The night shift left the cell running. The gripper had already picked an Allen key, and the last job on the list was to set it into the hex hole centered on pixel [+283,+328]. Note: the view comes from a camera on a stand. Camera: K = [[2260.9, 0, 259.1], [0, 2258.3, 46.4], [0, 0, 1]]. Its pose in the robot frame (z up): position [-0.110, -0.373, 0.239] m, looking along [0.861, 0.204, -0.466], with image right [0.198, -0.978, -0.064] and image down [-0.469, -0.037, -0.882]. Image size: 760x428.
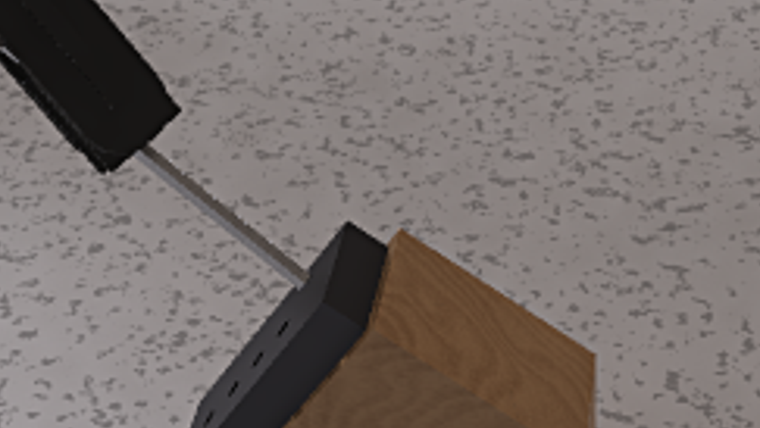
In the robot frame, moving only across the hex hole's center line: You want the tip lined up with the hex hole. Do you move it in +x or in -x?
-x
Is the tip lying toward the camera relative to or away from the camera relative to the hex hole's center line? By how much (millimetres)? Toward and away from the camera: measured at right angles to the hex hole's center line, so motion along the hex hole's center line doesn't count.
Unclear from this view: probably between 10.0 mm toward and 2.0 mm away. A closer look or another angle would help.
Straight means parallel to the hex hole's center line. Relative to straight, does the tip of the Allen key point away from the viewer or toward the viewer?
toward
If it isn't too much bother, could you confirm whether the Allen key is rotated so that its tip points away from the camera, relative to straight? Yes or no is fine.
No
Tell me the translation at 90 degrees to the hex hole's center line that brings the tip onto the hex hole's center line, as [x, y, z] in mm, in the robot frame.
[-1.4, 5.1, -7.2]
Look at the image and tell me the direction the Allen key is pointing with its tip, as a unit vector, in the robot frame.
[-0.18, -0.80, -0.57]
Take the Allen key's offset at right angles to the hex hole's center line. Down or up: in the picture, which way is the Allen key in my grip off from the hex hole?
up
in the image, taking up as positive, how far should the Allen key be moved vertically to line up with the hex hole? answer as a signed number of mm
-8.0 mm
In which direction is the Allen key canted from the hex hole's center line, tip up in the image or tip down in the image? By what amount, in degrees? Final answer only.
down, 6°
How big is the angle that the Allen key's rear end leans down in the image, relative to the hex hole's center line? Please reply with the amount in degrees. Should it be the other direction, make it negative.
-6
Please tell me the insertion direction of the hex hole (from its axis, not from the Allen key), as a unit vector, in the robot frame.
[0.00, -0.81, -0.58]
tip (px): (306, 283)
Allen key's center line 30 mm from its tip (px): (157, 163)
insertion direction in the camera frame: [0.83, 0.54, 0.10]
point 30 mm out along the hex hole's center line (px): (123, 227)
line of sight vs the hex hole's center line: 80°
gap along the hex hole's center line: 1.4 mm
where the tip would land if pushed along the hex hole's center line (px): (314, 288)
